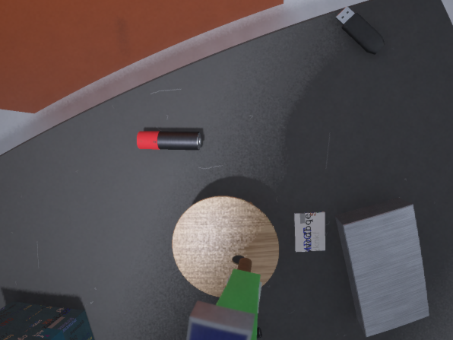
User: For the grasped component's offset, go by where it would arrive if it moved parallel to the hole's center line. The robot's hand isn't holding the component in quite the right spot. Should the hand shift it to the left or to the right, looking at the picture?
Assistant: It should shift it to the left.

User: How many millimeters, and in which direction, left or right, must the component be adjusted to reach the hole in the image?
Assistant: 5.0 mm, left

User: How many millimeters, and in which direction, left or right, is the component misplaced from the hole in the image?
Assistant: 5.0 mm, right

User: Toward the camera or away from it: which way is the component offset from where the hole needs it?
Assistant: Toward

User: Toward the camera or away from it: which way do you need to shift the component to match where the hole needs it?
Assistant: Away

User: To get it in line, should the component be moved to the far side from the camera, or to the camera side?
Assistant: To the far side from the camera, 4.5 mm.

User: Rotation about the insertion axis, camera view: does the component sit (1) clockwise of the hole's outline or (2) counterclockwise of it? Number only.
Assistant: 1

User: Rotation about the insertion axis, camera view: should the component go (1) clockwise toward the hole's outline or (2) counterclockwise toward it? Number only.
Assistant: 2

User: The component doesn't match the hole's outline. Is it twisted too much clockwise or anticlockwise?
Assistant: clockwise
